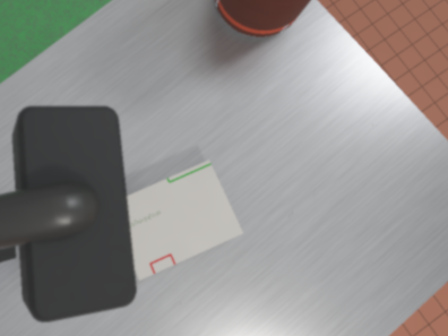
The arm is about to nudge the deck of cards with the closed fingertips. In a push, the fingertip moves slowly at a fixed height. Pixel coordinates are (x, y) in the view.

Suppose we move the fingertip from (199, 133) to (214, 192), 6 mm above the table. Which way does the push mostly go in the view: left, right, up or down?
down

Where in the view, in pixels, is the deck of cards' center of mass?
(174, 218)

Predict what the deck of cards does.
It slides, and turns clockwise by about 30° (seen from above).
